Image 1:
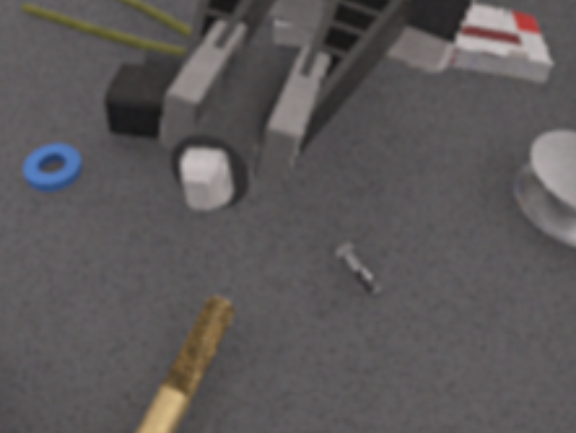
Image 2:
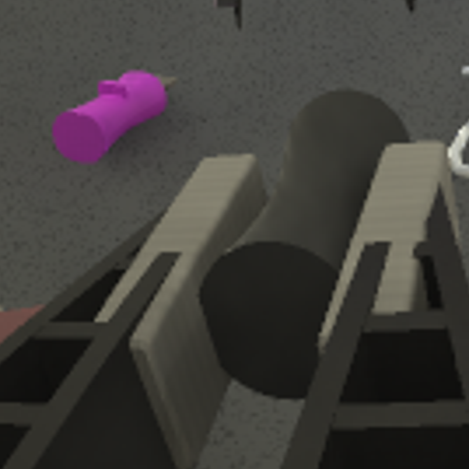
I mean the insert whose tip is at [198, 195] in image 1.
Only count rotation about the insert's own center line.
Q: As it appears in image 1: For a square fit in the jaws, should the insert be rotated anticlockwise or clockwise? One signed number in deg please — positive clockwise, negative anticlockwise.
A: 19
